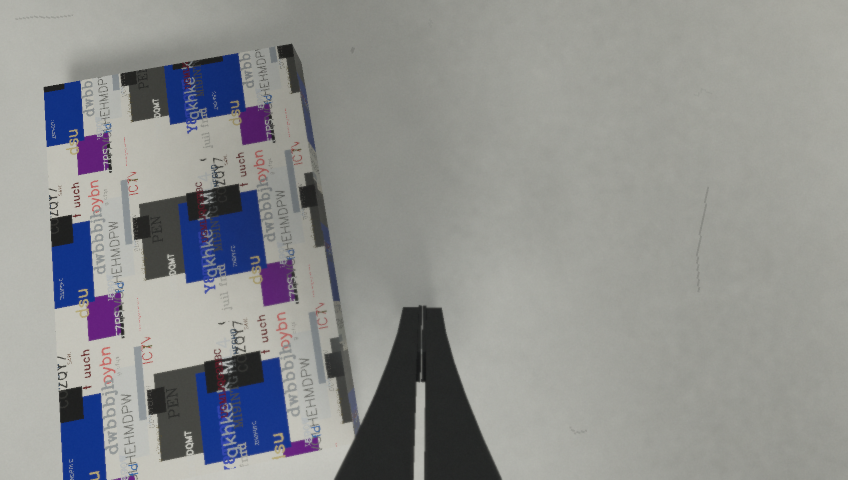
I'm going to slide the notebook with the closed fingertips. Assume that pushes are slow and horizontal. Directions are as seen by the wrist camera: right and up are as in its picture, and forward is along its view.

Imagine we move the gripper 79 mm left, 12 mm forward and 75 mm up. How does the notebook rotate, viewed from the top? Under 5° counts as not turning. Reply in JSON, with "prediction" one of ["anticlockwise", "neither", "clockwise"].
{"prediction": "anticlockwise"}

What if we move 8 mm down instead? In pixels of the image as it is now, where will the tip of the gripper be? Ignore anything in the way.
(422, 343)
